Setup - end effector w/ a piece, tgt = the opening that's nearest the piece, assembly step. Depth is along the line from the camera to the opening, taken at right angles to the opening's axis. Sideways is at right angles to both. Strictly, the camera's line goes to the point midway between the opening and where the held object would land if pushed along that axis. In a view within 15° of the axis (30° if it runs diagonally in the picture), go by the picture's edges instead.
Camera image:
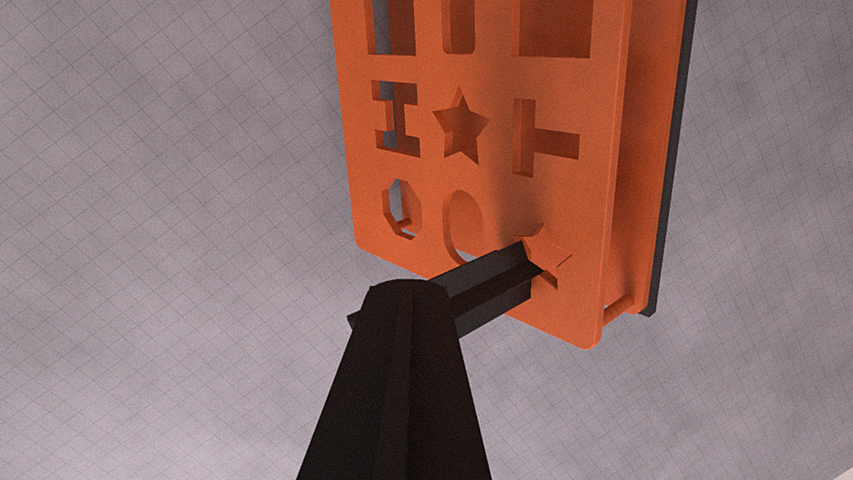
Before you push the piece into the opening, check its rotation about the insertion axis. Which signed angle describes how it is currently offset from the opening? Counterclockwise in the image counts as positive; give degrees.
-4°

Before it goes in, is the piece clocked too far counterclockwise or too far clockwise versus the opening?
clockwise

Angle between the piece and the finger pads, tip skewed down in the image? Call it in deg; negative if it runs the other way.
-2

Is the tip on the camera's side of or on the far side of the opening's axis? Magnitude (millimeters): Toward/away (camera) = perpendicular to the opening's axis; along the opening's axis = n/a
10 mm to the far side

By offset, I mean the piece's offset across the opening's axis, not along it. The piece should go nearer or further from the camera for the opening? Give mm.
Nearer, 10 mm.

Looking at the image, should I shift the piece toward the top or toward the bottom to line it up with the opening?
Shift it toward the top of the image.

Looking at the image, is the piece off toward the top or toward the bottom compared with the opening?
It's off toward the bottom of the image.

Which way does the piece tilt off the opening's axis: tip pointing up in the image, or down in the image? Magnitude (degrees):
1° down
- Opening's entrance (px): x=540, y=255
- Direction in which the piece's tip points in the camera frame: [0.72, -0.27, 0.64]
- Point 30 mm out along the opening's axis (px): x=481, y=285
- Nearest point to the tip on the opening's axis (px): x=537, y=257
